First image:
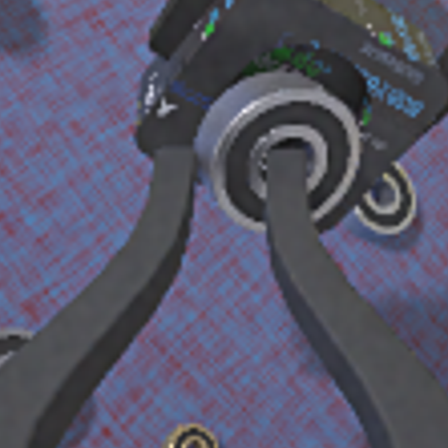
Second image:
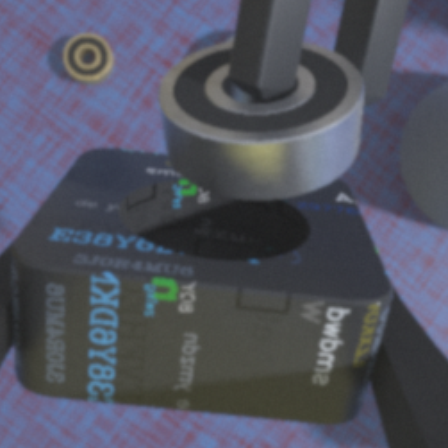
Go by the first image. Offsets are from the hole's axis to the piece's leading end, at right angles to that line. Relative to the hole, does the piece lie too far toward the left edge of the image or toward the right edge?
It lies too far toward the left edge.
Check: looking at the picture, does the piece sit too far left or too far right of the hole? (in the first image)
Too far left
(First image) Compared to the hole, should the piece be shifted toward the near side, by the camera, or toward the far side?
Toward the far side, 1.3 mm.
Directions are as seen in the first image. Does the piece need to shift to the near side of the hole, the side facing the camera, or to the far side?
far
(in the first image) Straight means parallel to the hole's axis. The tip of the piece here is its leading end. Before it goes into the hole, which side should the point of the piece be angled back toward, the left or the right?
It should be angled back toward the right.
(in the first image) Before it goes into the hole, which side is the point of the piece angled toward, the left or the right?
It's angled toward the left.
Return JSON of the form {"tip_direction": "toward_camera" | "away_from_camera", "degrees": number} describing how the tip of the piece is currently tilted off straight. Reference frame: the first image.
{"tip_direction": "away_from_camera", "degrees": 7}
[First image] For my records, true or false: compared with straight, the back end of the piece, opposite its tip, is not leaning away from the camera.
True
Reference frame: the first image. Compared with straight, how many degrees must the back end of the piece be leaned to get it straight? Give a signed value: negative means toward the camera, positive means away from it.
+7°
